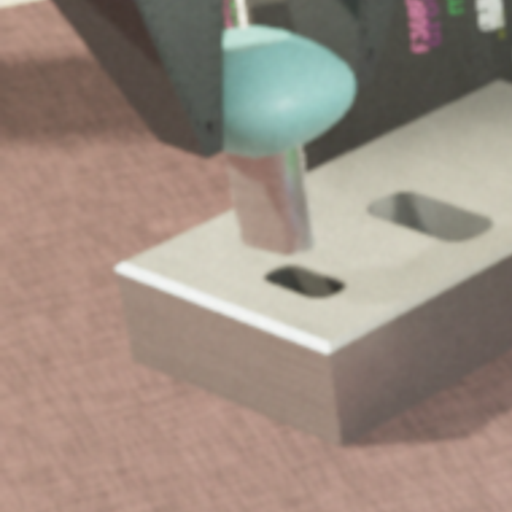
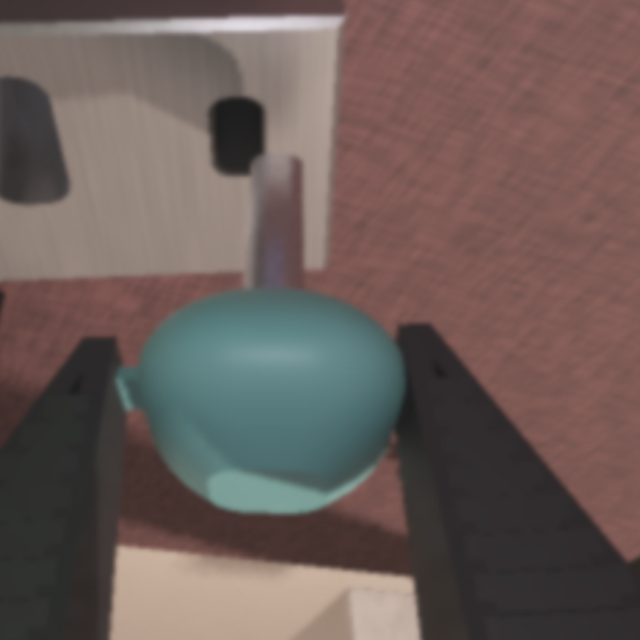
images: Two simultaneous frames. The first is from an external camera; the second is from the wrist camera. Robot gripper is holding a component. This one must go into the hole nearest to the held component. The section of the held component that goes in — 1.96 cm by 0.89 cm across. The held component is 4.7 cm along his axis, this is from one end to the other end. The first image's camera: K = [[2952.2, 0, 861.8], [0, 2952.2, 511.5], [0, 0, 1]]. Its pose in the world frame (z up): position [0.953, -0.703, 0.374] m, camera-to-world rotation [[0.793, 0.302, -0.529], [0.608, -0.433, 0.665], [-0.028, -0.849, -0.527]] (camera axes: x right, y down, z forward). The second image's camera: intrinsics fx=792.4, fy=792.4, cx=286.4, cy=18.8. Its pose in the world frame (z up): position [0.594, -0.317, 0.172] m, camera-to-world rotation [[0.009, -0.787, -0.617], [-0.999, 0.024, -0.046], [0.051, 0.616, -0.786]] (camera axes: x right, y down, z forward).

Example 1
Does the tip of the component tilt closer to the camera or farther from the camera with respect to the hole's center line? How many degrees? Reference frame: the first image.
closer, 7.0°
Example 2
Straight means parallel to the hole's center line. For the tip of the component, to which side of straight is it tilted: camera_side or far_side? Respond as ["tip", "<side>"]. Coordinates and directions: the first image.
["tip", "camera_side"]
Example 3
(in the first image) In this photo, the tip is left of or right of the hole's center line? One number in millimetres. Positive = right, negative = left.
-4.6
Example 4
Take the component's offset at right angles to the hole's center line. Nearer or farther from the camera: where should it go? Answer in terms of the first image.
farther
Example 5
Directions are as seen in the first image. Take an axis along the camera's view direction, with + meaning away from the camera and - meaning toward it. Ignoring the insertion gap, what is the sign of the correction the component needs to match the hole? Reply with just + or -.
+
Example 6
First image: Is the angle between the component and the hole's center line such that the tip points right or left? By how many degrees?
right, 0.8°
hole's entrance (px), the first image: (304, 281)
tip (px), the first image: (278, 244)
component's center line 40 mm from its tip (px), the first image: (250, 70)
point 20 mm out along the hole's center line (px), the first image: (293, 201)
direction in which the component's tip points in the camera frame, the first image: [0.07, 0.90, 0.42]
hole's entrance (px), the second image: (237, 138)
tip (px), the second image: (277, 185)
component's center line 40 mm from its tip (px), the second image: (270, 435)
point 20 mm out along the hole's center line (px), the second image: (238, 227)
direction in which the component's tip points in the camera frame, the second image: [0.02, -0.69, 0.72]
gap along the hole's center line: 12.4 mm
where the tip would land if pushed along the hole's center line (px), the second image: (275, 132)
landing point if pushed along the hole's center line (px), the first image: (285, 294)
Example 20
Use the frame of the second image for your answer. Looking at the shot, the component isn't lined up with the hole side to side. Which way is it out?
Right
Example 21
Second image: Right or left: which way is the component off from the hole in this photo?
It's off to the right.
